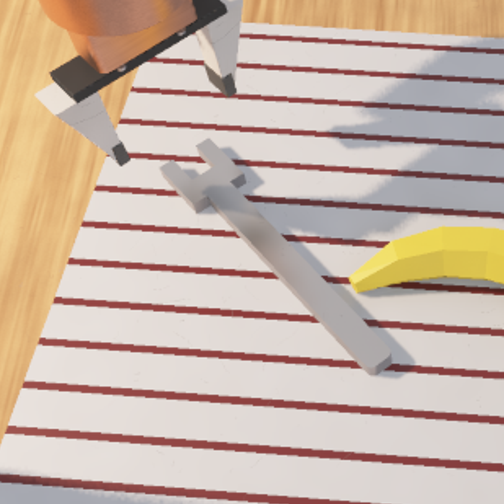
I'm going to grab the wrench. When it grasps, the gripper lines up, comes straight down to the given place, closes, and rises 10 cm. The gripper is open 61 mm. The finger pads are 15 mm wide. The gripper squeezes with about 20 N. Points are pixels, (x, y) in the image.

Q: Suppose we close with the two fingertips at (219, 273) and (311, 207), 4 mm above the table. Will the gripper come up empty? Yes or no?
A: No
